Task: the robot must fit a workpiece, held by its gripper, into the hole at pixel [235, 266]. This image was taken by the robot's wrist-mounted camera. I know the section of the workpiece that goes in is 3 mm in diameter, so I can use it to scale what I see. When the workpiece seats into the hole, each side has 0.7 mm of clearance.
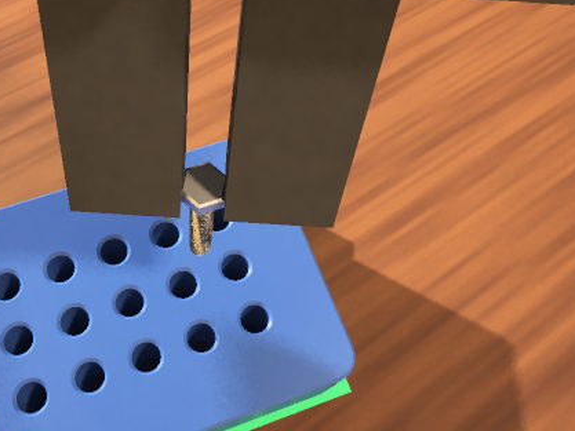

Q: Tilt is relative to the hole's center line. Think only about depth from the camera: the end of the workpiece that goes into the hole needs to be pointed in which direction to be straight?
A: Toward the camera
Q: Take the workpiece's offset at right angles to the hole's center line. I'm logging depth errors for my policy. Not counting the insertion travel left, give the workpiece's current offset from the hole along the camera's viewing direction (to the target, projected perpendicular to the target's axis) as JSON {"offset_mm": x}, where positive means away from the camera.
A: {"offset_mm": -2.2}
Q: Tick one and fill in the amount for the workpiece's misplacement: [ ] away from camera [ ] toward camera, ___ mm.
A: Toward camera, 2.2 mm
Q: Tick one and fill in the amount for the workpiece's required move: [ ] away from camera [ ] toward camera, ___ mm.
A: Away from camera, 2.2 mm
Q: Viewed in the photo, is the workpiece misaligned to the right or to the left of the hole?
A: Left
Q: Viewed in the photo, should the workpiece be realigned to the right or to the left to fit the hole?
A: Right
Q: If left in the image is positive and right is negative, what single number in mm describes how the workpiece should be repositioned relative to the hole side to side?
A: -5.5 mm
